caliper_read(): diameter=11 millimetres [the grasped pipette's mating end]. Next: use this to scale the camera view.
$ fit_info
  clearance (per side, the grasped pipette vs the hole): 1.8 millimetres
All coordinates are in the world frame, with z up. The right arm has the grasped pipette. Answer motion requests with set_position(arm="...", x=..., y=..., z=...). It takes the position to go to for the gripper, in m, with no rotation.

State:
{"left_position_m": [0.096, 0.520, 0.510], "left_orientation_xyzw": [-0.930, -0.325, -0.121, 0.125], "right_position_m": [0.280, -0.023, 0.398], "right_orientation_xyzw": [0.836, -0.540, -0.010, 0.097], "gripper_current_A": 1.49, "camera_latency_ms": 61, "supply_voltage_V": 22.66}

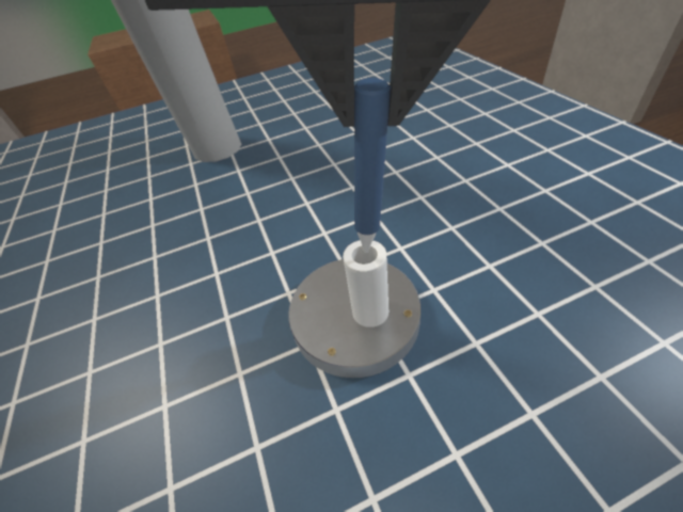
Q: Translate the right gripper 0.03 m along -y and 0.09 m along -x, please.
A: set_position(arm="right", x=0.190, y=-0.053, z=0.398)

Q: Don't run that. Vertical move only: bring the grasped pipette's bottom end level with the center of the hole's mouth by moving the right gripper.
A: set_position(arm="right", x=0.280, y=-0.023, z=0.393)
